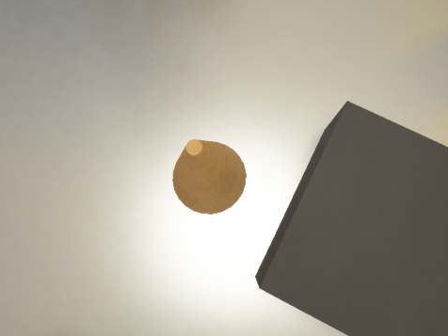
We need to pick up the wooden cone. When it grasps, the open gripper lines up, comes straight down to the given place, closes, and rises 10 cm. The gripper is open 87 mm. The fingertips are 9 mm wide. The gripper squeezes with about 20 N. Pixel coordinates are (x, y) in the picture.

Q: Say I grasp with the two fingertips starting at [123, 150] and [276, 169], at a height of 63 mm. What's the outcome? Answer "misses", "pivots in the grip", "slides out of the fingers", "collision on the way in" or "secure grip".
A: secure grip
